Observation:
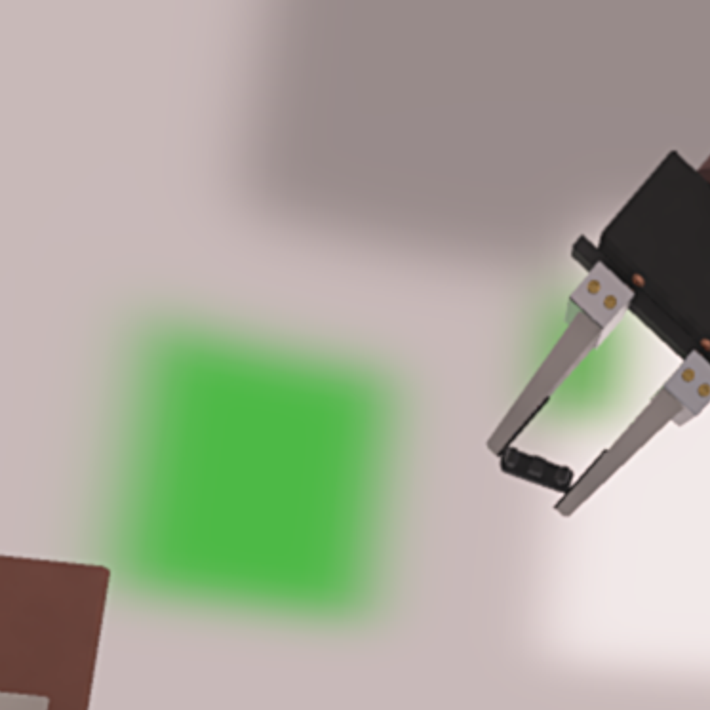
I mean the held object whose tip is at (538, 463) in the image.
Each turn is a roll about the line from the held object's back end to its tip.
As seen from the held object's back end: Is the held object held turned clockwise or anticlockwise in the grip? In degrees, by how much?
clockwise, 22°
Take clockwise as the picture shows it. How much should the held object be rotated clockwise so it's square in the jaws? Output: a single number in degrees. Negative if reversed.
22
